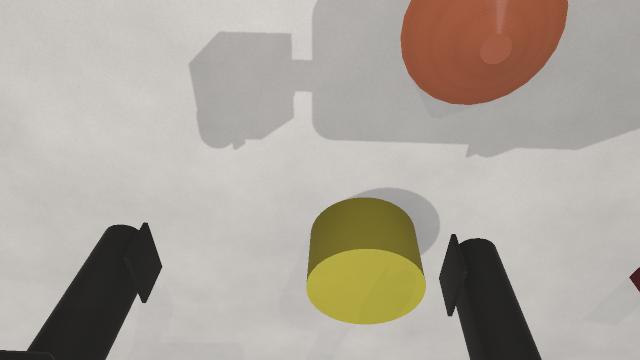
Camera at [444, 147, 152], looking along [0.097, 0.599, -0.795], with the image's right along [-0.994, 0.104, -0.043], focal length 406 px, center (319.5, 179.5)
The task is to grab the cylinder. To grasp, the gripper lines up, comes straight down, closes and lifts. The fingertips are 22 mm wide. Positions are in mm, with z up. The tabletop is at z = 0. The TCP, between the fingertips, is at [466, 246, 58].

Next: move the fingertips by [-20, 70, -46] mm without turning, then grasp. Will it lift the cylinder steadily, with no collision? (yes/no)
yes
